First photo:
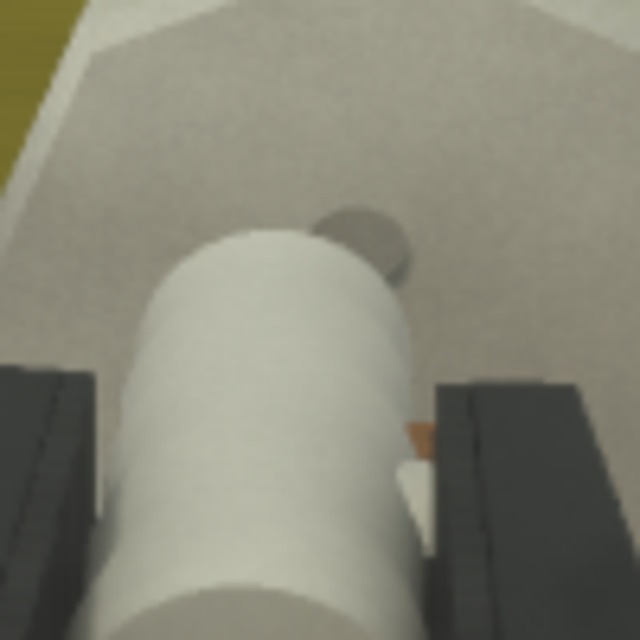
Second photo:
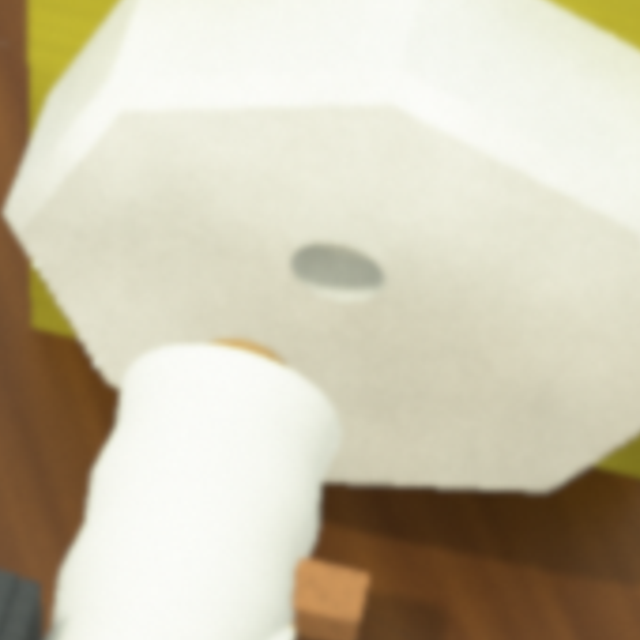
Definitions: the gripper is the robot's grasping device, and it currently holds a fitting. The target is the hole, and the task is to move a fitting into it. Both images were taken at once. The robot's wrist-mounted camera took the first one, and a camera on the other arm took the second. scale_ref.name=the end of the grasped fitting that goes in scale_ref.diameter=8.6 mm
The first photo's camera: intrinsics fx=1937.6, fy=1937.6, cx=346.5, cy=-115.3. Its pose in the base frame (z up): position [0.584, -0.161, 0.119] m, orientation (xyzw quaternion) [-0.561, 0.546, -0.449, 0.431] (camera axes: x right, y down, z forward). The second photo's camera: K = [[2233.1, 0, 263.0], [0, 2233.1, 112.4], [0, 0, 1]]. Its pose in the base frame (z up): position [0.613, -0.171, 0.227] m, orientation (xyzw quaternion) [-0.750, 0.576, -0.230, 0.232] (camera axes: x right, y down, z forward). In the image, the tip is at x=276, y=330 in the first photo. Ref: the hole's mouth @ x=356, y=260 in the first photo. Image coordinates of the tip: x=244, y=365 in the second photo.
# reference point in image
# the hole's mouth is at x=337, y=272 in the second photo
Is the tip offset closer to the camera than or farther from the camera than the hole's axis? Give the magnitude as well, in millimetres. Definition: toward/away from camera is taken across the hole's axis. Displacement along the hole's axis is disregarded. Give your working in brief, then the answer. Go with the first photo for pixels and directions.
The first photo: tip at x=276, y=330, hole at x=356, y=260
The second photo: tip at x=244, y=365, hole at x=337, y=272
Let g be the gap along the axis, d the offset away from the first photo's camera, and s the offset to the right in the first photo
s ≈ -6.0 mm
In the first photo it looks 5.1 mm out along the axis: 0.41 g + 0.91 d + 0.04 s = 5.1
In the second photo it looks 10.3 mm out along the axis: 0.83 g + 0.56 d - 0.02 s = 10.3
Solving: g = 11.9 mm, d = 0.5 mm
Answer: 0.5 mm farther
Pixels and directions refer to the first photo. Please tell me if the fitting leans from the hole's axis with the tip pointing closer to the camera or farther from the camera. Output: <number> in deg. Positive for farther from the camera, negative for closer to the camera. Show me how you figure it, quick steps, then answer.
If it were straight, the fitting would be seen about 26° from end-on
It's seen about 24° from end-on
Its back end leans 26 - 24 = 2° closer to the camera, so its tip points farther from the camera
Answer: 2
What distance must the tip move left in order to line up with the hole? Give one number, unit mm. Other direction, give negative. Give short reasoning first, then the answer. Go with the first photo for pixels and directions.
Tip at x=276, y=330, hole at x=356, y=260
Gap along the axis ≈ 11.9 mm
Pushed straight in, it lands at x=282, y=264
Its miss has a component of 74.1 px left
Scale that way ≈ 12.3 px/mm
Offset = 74.1 / 12.3 = 6.0 mm
Answer: -6.0
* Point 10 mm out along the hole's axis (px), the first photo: x=356, y=314
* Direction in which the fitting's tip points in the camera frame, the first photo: [0.00, -0.20, 0.98]
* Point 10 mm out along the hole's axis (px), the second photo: x=314, y=360
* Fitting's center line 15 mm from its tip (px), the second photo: x=204, y=505
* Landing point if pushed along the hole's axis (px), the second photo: x=274, y=260
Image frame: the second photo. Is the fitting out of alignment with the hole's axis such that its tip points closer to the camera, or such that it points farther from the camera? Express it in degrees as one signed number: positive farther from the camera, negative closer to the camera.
2
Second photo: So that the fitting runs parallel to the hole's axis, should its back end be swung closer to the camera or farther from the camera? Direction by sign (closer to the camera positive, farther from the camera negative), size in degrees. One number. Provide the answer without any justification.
-2
